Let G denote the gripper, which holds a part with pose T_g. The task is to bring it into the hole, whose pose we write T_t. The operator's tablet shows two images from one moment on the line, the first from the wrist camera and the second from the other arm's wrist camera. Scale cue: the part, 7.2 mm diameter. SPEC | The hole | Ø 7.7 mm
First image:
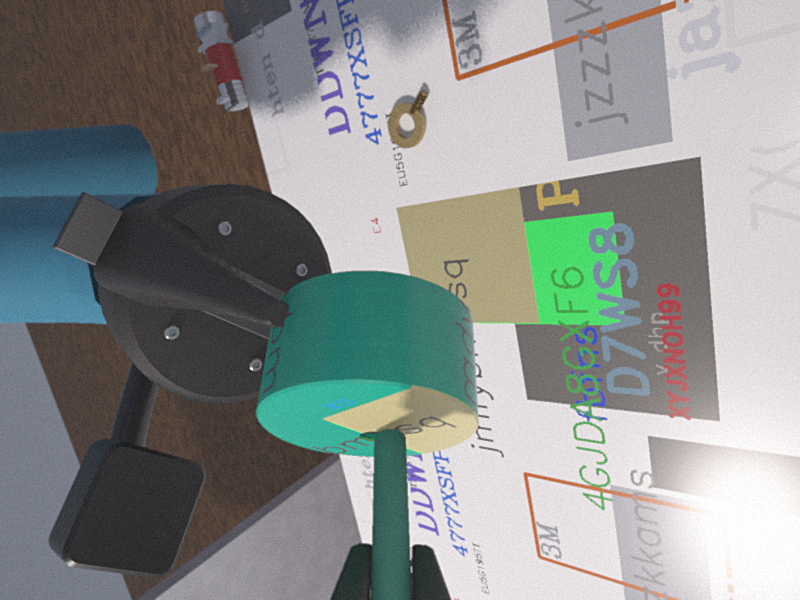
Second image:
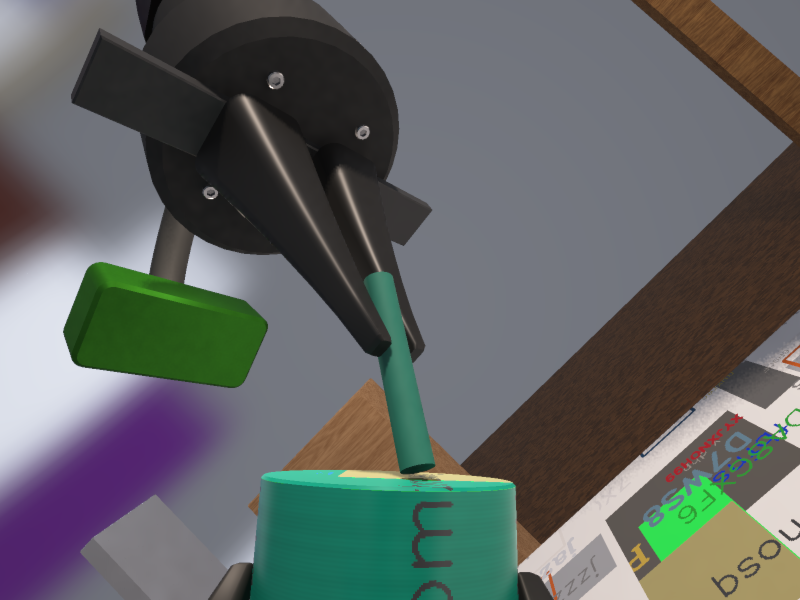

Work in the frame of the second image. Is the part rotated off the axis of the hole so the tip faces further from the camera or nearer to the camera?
Nearer
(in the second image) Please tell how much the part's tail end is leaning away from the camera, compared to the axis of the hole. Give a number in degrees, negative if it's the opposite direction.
15
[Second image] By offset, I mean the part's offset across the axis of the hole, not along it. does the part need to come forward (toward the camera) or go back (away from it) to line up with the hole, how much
forward, 5 mm
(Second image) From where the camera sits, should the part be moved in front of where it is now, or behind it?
in front
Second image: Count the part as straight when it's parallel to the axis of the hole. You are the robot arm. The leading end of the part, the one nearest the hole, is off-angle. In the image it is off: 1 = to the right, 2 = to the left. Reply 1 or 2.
1
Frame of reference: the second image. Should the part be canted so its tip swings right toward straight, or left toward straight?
Left
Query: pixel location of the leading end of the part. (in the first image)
(389, 439)
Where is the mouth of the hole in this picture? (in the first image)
(375, 436)
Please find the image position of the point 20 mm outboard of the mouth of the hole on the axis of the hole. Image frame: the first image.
(371, 528)
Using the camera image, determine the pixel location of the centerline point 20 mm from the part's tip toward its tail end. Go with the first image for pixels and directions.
(390, 522)
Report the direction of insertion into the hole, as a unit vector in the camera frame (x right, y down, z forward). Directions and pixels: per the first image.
[0.03, -0.85, 0.53]
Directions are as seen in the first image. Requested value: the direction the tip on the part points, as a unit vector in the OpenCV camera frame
[-0.01, -0.62, 0.78]
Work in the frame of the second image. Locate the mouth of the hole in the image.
(420, 479)
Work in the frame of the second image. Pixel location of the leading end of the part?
(417, 469)
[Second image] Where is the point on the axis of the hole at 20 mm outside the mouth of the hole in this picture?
(422, 373)
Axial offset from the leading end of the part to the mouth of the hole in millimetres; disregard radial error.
2 mm
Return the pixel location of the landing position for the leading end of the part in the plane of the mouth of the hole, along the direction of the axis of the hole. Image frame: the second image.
(417, 477)
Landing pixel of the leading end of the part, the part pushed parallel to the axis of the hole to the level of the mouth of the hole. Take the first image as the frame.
(390, 432)
